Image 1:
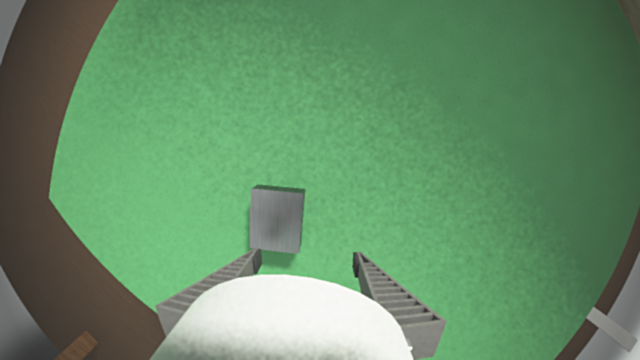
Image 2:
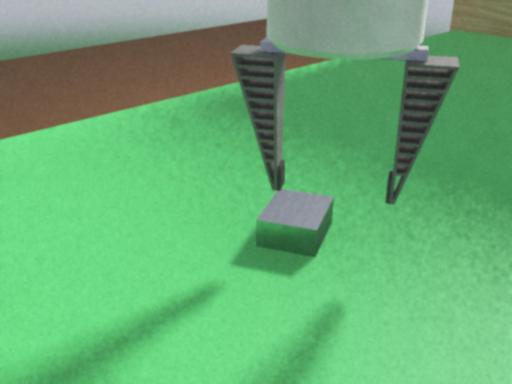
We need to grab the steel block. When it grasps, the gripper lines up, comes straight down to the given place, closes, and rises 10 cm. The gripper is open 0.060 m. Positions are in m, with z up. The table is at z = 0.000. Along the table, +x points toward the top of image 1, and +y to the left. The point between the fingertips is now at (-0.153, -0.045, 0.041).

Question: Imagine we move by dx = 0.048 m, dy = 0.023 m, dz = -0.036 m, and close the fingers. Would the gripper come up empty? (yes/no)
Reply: yes

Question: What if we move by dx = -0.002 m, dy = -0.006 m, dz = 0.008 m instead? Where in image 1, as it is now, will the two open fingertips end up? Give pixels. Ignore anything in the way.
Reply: (268, 264) and (363, 266)
